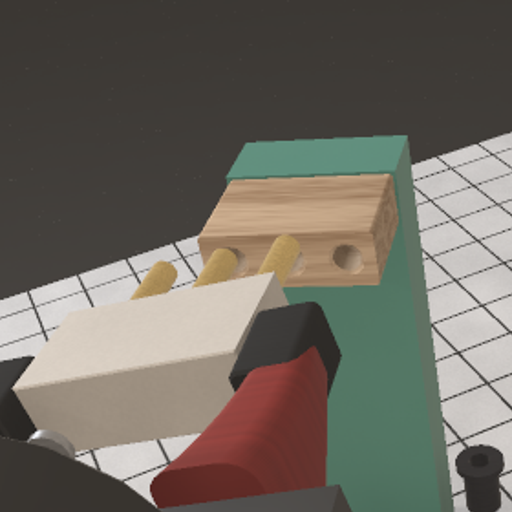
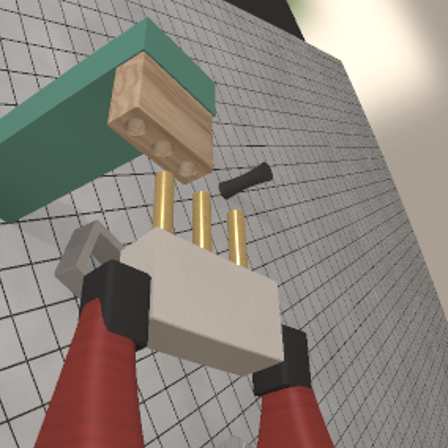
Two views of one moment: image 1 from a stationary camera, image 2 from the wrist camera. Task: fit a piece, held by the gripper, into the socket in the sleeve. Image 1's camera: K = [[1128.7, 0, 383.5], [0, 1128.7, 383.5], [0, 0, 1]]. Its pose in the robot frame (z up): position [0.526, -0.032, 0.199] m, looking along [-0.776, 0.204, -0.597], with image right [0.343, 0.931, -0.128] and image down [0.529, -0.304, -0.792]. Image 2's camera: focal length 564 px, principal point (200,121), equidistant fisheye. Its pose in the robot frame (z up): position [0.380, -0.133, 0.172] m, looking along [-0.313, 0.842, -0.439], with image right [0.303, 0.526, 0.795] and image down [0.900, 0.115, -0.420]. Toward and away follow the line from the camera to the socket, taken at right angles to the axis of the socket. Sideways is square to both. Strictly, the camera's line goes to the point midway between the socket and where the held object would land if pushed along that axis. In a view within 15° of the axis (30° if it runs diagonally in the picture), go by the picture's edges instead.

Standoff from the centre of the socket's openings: 26.2 mm
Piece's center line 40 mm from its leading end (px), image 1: (143,397)
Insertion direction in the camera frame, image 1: [0.17, -0.61, 0.77]

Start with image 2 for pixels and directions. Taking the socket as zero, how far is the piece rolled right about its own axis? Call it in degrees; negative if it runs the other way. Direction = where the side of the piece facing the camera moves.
-11

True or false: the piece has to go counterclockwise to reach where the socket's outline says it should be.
False.
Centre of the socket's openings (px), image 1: (288,261)
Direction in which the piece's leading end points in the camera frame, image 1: [0.19, -0.59, 0.78]
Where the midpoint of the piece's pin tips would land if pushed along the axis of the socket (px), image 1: (262,188)
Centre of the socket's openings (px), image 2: (162,148)
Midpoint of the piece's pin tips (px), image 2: (201,196)

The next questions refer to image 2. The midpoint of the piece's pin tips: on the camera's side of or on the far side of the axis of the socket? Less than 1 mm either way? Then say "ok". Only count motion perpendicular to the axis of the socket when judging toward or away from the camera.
Camera's side
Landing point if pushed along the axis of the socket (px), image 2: (201,122)
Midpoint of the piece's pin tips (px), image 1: (224,260)

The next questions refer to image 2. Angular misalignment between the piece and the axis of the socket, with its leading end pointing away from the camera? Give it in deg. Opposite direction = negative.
+2

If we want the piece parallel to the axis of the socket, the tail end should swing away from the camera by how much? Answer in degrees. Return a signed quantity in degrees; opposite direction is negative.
+2
